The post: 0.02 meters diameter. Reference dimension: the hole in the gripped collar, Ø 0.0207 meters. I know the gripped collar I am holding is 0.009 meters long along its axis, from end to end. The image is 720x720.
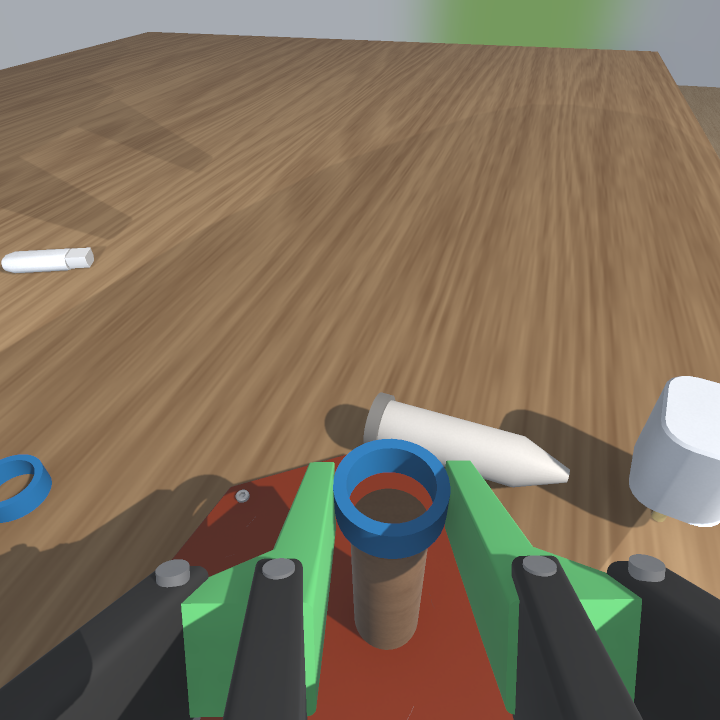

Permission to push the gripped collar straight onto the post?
Yes. It's lined up and straight, so guide it straight on.
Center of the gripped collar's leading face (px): (390, 507)
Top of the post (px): (389, 522)
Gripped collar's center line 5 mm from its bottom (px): (390, 494)
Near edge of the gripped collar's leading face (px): (388, 559)
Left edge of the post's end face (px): (349, 519)
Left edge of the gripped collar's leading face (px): (335, 503)
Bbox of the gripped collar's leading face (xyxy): [335, 462, 446, 559]
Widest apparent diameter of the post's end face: 81 px
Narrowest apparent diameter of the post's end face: 71 px
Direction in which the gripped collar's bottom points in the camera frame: [0.01, 0.76, 0.65]
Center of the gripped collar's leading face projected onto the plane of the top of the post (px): (389, 521)
